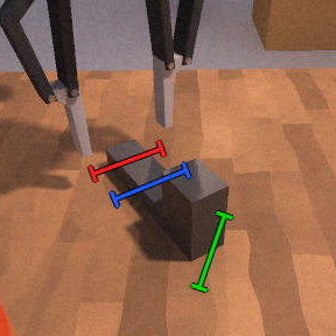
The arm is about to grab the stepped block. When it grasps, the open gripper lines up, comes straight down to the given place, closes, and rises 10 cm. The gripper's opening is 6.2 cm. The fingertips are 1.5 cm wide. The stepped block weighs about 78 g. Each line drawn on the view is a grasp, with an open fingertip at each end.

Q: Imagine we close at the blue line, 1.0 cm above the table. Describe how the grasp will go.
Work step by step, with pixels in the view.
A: Open fingertips: [114, 199] and [186, 170]
Way in: clear.
The fingers overlap it by 0.7 cm from their tips.
Width at the pads: 2.6 cm
Once gripped, the pads press on it head-on.
Weight: about 78 g
Center of mass: [169, 194], 2.5 cm horizontally from the middle of where it's gripped
The pads can hold that.
Answer: It's held firmly, and lifts cleanly.
